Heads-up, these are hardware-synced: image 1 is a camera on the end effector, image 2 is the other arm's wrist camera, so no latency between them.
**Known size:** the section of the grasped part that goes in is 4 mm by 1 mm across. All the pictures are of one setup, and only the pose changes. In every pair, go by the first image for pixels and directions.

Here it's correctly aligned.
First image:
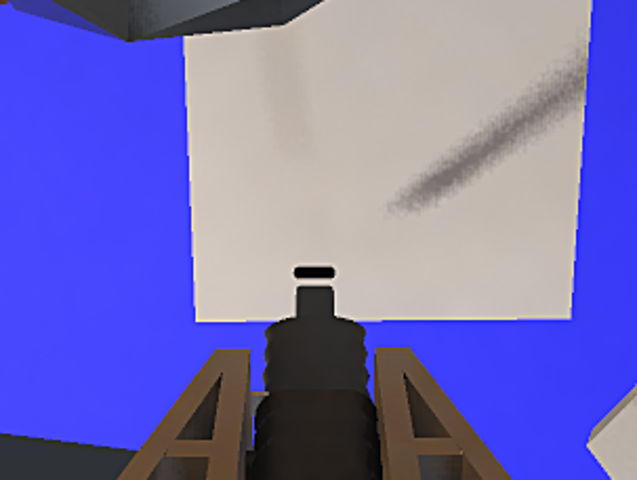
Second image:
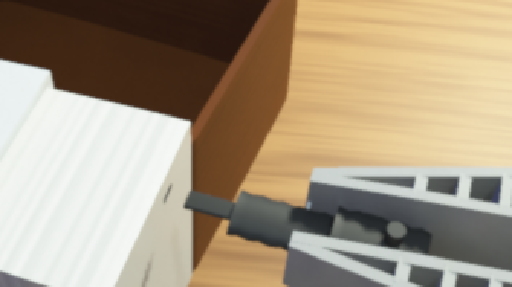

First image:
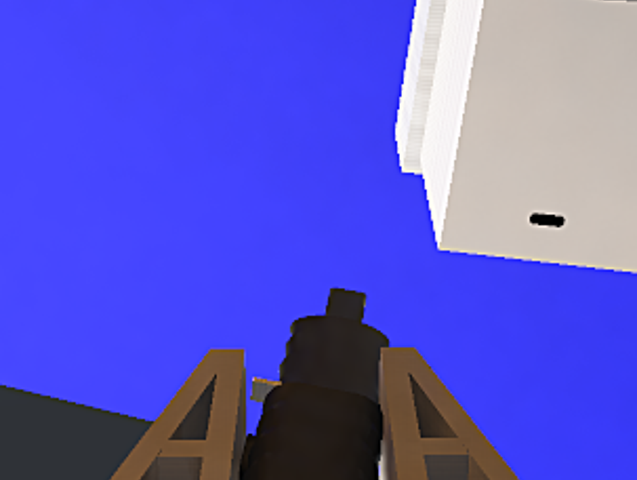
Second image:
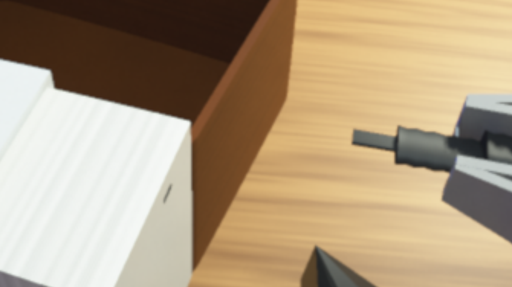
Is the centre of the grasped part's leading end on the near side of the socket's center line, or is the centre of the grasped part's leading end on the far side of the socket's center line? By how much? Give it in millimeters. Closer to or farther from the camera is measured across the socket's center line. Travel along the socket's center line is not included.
Near side, 11.7 mm
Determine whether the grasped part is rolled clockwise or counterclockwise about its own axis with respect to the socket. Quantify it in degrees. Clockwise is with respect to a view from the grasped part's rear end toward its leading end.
Clockwise, 1°
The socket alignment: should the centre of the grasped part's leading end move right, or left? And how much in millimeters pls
Right, 24.4 mm
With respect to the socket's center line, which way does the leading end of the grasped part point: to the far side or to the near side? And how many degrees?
Far side, 3°
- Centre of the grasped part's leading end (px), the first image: (348, 293)
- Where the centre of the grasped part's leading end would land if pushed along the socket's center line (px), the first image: (341, 180)

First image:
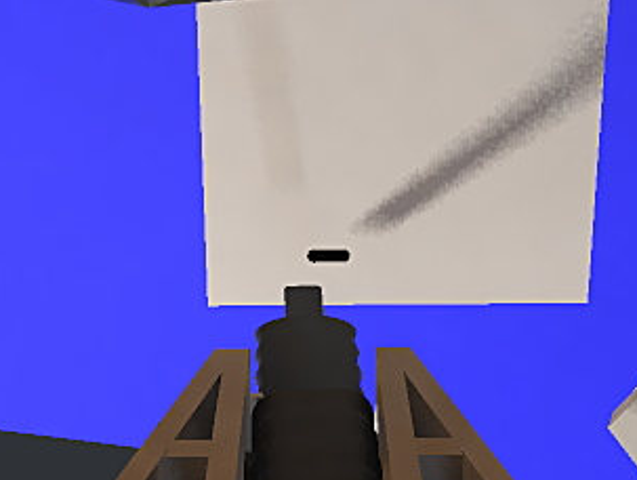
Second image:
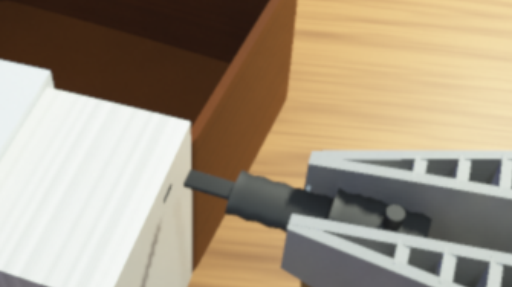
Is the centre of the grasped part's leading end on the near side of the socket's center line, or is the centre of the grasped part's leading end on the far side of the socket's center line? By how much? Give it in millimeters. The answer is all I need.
Far side, 2.5 mm
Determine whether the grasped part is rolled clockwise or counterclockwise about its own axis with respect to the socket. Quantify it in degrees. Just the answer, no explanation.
0°
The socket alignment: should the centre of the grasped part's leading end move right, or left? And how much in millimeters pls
Right, 2.8 mm
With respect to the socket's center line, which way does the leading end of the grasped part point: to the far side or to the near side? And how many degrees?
0°
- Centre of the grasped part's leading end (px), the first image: (302, 289)
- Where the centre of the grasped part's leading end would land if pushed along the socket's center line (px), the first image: (302, 277)

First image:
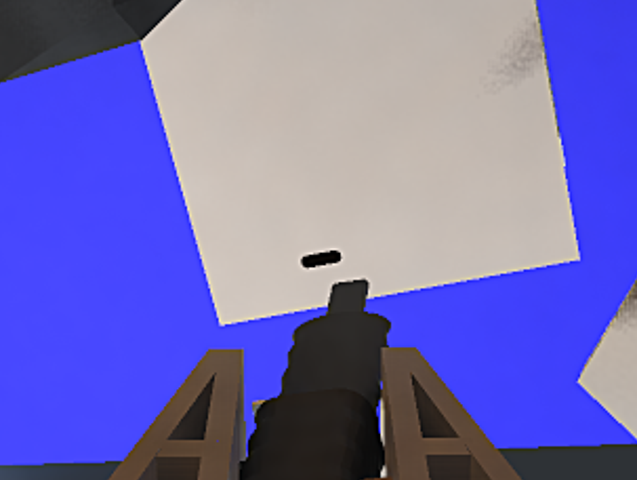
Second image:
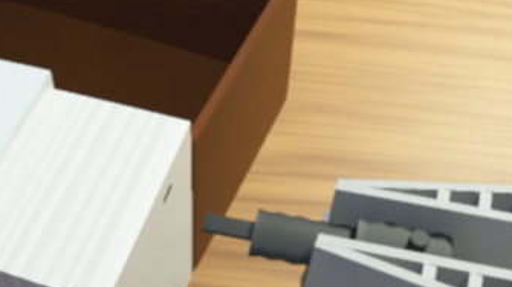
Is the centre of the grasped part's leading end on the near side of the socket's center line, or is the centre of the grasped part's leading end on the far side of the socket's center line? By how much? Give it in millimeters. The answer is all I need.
Near side, 1.4 mm
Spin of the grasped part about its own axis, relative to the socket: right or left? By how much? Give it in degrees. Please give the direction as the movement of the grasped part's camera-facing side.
Left, 1°
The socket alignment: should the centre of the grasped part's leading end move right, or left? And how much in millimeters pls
Left, 3.3 mm
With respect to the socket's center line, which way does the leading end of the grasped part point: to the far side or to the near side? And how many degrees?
Near side, 1°
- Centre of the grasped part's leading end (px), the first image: (350, 285)
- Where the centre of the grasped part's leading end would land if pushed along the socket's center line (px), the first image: (350, 249)

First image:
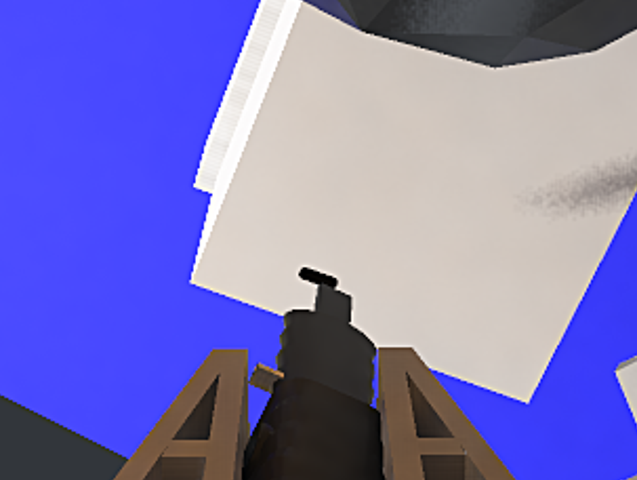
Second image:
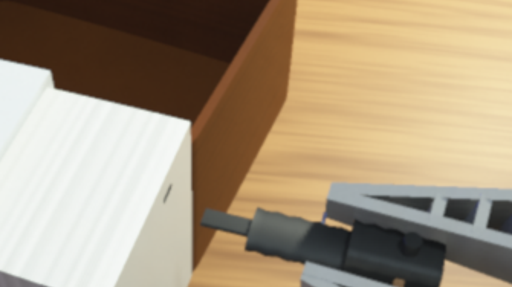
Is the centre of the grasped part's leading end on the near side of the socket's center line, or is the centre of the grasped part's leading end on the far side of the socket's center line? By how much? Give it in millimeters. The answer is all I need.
Near side, 2.1 mm
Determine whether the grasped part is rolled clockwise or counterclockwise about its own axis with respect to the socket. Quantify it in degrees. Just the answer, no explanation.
Clockwise, 3°
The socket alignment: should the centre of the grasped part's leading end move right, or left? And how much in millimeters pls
Left, 1.9 mm
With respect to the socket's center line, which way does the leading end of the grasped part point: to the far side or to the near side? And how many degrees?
0°
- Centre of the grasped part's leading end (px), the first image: (334, 293)
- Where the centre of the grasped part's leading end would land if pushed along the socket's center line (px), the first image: (335, 262)
